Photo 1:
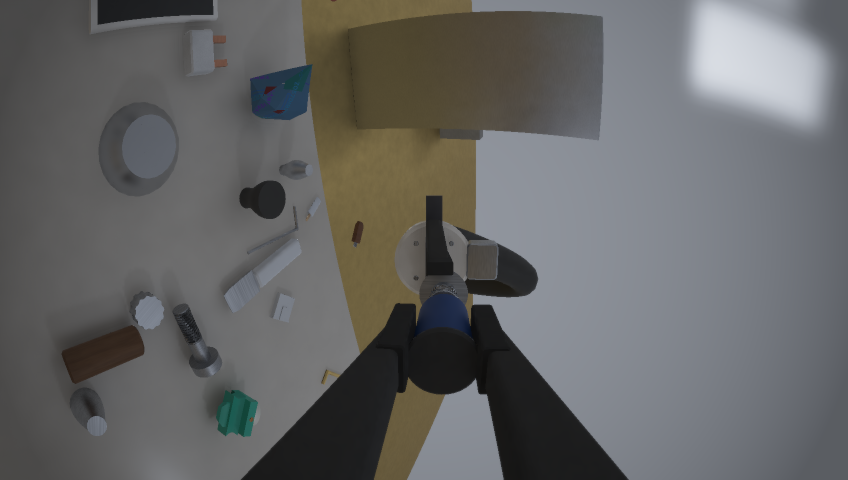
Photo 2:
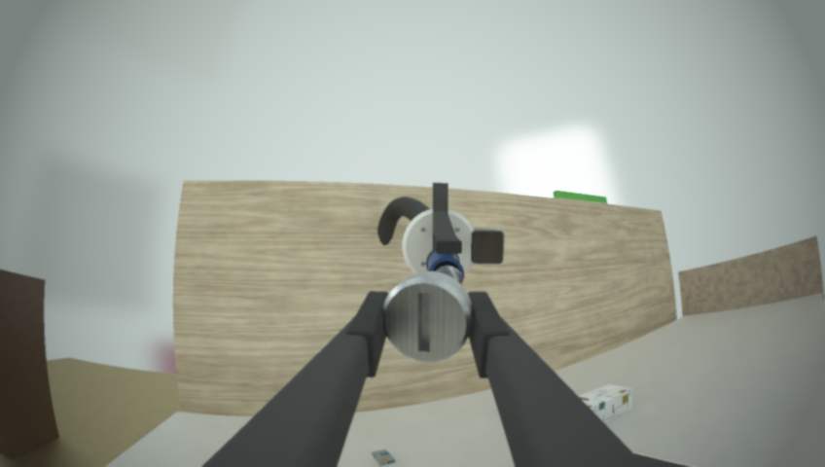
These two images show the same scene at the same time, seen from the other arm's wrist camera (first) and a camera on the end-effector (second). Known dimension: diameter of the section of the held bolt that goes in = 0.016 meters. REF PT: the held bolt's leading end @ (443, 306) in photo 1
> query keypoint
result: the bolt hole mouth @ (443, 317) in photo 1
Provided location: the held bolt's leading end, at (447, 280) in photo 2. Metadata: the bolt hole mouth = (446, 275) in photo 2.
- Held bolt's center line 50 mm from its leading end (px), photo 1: (443, 294)
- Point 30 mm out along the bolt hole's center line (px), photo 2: (450, 288)
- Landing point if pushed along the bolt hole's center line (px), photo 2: (446, 274)
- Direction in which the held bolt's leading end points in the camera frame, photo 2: [0.23, -0.07, 0.97]
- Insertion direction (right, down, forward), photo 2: [0.05, -0.08, 1.00]
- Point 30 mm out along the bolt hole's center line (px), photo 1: (443, 296)
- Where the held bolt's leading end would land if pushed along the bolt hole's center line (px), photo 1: (443, 317)
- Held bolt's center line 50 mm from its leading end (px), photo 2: (432, 309)
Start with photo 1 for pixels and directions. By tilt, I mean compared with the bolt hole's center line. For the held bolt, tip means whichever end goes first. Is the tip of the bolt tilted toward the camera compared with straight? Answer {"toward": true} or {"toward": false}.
{"toward": true}
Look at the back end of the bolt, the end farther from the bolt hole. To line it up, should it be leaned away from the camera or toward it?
Toward it
